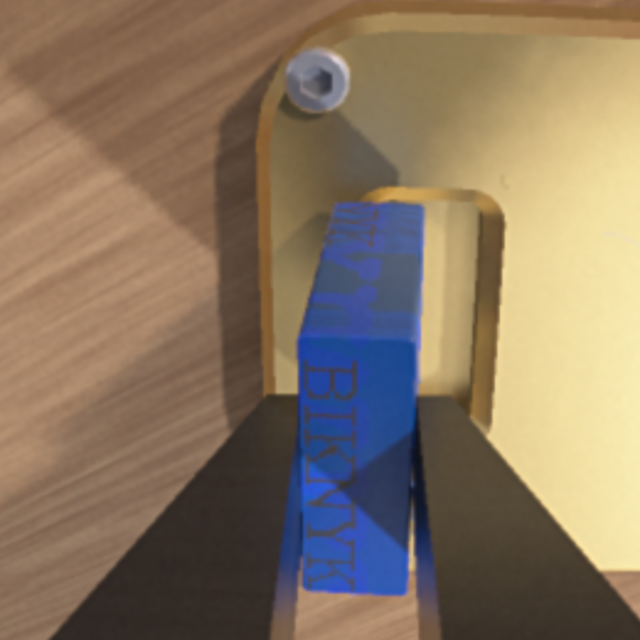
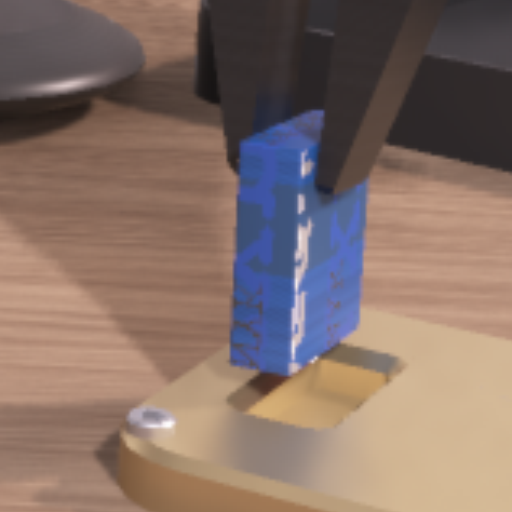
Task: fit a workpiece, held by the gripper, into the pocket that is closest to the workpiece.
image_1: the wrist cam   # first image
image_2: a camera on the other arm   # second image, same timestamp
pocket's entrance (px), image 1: (424, 327)
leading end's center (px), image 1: (377, 315)
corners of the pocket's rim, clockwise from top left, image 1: (371, 207), (485, 209), (471, 436), (368, 435)
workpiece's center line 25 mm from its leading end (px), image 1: (356, 464)
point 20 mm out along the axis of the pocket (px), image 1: (430, 444)
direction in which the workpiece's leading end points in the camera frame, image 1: [0.06, -0.41, 0.91]
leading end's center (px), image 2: (295, 346)
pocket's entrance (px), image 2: (318, 381)
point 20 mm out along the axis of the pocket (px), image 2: (335, 220)
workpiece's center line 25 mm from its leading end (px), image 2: (307, 141)
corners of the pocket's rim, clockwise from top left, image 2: (237, 403), (318, 343), (395, 361), (319, 424)
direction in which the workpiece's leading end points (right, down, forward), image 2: [-0.03, 0.95, 0.30]
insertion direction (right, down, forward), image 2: [-0.06, 0.94, 0.34]
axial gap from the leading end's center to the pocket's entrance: 2.7 mm
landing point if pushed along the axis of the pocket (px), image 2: (293, 367)
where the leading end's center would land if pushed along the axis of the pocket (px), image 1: (377, 302)
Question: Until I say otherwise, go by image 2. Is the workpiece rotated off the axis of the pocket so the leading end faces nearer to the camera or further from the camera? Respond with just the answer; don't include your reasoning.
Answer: nearer
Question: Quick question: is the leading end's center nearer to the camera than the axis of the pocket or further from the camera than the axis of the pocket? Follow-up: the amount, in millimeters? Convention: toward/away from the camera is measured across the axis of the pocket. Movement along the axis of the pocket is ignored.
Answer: further, 3.9 mm
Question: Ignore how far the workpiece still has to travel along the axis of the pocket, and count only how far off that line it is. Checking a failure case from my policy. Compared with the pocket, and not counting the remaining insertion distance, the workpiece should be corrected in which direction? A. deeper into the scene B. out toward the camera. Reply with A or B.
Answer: B
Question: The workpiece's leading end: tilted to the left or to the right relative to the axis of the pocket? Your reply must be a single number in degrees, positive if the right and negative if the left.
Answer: 2
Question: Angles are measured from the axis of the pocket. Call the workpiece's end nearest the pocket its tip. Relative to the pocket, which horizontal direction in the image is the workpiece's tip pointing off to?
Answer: Right
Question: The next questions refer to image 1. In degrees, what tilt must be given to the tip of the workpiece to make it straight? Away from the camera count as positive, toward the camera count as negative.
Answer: -2°
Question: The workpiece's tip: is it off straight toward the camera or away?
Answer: Away, by 2°.
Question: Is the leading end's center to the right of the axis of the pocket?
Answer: no
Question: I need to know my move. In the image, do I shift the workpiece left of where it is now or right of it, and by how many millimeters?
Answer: Right of it, 4.3 mm
